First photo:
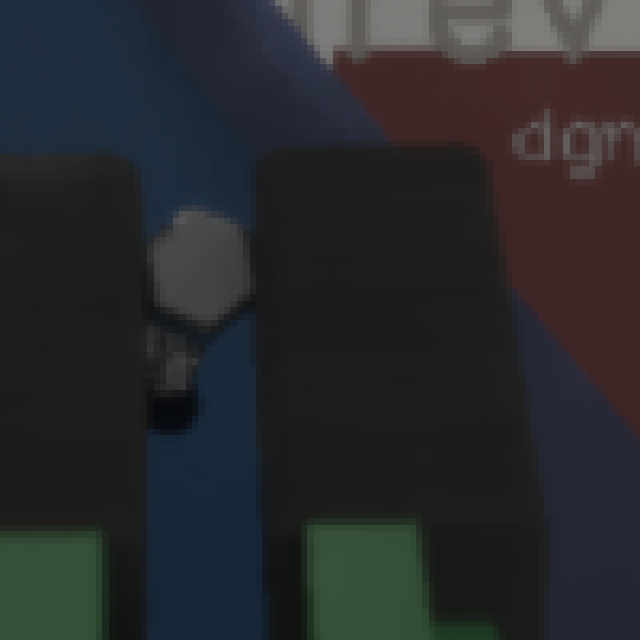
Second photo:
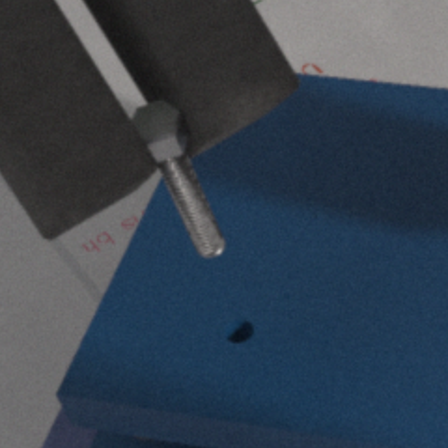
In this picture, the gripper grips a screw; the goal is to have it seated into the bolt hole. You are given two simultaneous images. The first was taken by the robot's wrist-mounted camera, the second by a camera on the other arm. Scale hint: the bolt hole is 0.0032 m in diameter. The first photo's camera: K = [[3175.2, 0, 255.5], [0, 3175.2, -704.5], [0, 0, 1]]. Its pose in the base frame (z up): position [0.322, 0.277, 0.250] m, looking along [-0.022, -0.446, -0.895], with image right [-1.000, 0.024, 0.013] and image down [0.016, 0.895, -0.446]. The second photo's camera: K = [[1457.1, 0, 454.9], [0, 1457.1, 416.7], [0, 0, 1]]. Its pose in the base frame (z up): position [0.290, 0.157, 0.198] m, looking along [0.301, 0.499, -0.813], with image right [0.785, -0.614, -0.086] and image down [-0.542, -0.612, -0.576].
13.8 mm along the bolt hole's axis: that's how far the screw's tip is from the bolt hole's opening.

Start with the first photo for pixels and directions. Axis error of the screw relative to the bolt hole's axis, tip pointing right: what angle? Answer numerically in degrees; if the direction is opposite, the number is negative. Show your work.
Tip at (167, 362)
10 mm back along its center line: (184, 315)
If it were straight, that would be at (164, 330)
The difference has a component of 19.8 px right
At about 22.31 px/mm, that's 19.8 / 22.31 = 0.9 mm
Its rear end leans asin(0.9 / 10) = 5° that way, so its tip points left
Answer: -5
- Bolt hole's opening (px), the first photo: (169, 403)
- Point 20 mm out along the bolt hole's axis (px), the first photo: (164, 344)
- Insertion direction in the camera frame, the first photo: [-0.01, 0.45, 0.89]
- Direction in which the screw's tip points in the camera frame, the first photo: [-0.10, 0.50, 0.86]
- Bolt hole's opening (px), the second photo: (239, 331)
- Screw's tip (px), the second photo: (210, 246)
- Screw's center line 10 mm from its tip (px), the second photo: (182, 183)
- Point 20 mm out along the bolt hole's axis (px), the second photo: (196, 201)
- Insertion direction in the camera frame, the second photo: [0.09, 0.58, 0.81]
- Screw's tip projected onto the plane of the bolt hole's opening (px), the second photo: (239, 332)
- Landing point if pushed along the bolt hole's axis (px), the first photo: (170, 401)

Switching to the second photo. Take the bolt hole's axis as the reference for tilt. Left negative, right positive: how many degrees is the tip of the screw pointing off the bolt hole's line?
4°

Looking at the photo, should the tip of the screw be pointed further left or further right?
It should be pointed further left.
